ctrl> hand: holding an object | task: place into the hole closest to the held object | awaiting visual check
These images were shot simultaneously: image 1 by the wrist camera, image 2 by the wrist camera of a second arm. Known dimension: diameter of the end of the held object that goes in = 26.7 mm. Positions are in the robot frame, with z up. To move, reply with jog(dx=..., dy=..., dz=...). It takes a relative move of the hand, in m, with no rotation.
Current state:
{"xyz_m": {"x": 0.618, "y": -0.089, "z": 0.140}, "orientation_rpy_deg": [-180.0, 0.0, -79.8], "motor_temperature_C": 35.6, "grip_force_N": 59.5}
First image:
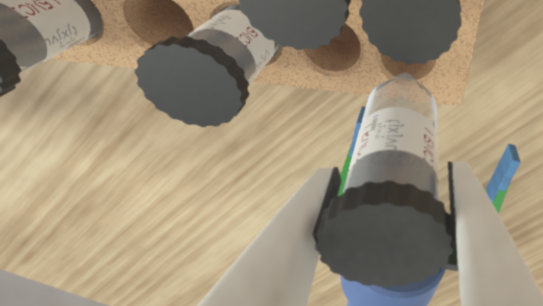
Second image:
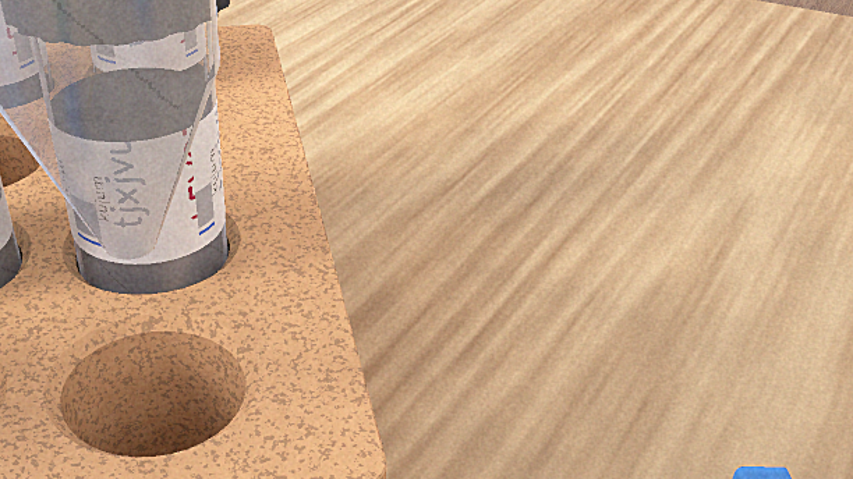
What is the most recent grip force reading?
59.5 N

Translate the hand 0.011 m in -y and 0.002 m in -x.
jog(dx=-0.002, dy=-0.011, dz=0.000)

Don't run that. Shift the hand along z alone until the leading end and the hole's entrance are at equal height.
jog(dx=0.000, dy=0.000, dz=-0.023)
